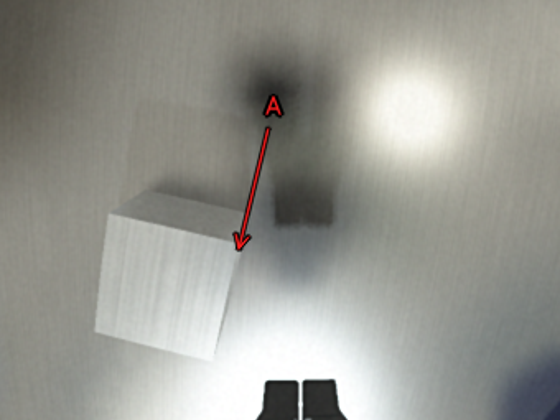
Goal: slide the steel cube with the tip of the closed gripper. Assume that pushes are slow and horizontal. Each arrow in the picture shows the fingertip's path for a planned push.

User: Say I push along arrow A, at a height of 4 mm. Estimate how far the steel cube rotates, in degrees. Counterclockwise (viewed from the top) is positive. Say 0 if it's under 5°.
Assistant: -27
